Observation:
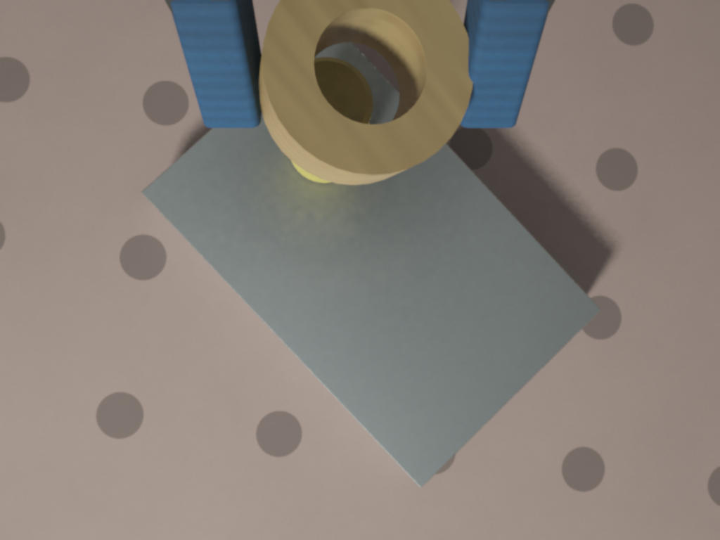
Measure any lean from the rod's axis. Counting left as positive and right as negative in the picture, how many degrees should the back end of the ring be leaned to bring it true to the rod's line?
8°
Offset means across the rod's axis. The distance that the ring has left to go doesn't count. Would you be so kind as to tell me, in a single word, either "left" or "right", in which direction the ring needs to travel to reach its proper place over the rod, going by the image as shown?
left
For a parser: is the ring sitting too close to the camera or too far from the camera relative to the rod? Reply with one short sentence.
It is too far from the camera.
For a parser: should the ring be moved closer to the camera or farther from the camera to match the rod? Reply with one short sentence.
It should be moved closer to the camera.
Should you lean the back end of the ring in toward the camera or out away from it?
away
